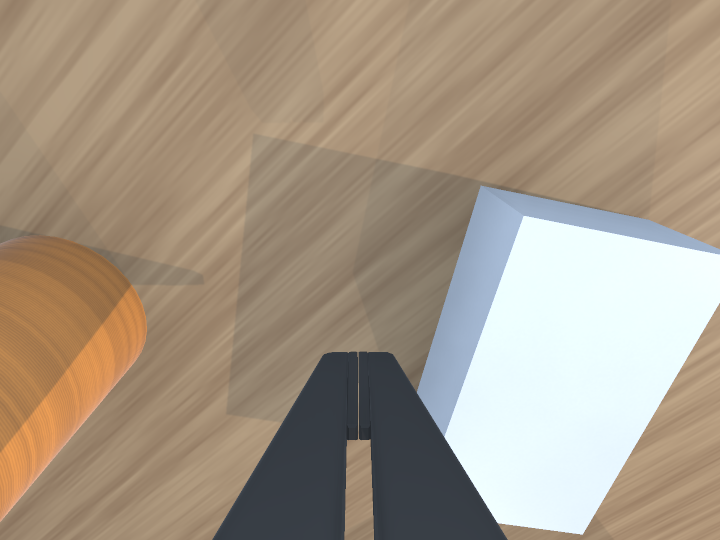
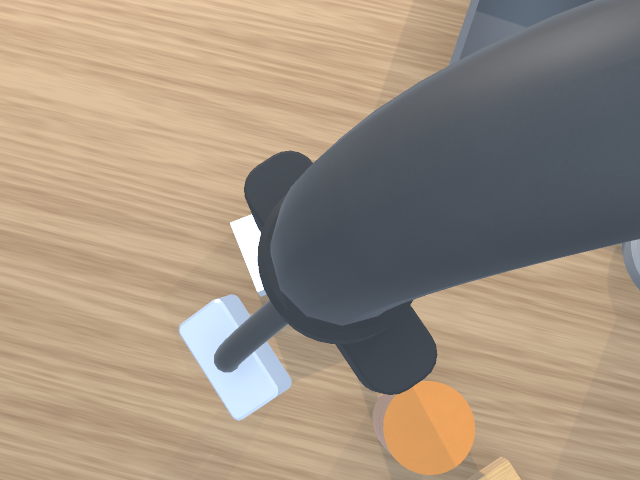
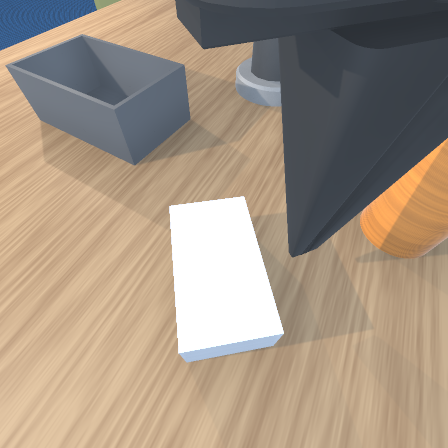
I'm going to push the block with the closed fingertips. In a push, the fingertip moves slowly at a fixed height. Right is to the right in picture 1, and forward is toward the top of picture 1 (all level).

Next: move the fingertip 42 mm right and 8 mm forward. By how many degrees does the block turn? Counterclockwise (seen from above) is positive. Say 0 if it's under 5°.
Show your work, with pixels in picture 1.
The push goes from [358, 357] to [528, 328].
In picture 1, it goes mostly right.
The center of mass is at [533, 365]. Projected to the push's height, it's at [550, 391].
The push's line passes above the center of mass.
Pushing right, above the center of mass, turns it clockwise.
Answer: -23

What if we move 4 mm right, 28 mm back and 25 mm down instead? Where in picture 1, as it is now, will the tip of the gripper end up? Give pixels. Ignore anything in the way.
[369, 384]

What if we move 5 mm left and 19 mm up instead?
[332, 408]

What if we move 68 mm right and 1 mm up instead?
[629, 358]

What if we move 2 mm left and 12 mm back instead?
[349, 397]

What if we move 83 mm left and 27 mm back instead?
[54, 442]

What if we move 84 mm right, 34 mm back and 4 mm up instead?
[665, 467]

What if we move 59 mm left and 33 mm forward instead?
[90, 232]
